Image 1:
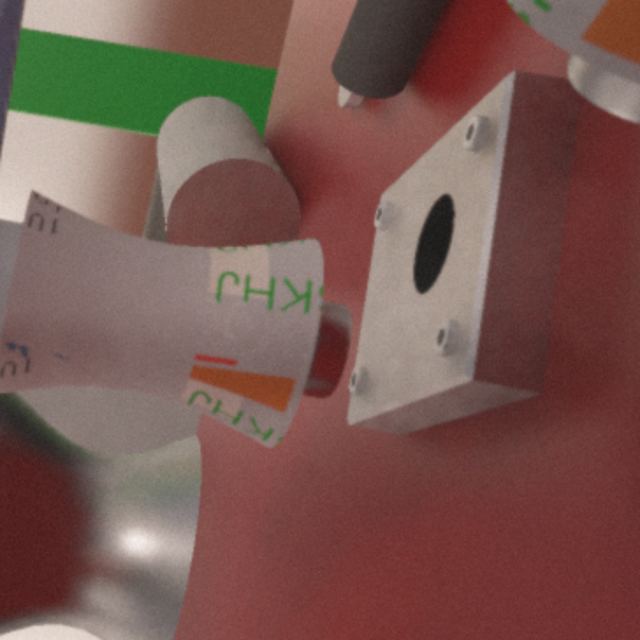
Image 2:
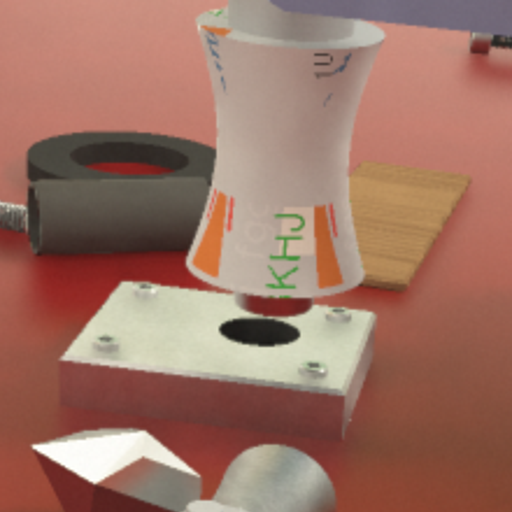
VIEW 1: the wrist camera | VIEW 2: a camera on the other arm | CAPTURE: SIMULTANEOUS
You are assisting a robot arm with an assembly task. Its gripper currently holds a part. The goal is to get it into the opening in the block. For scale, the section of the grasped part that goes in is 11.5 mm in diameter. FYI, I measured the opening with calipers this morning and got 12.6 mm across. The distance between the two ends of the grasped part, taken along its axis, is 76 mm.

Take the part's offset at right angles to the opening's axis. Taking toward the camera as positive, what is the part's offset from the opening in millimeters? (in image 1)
9.1 mm

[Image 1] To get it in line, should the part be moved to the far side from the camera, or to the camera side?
To the far side from the camera, 9.1 mm.

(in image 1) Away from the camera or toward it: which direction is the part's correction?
Away from the camera.

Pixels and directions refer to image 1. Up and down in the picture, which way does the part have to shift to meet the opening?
Up
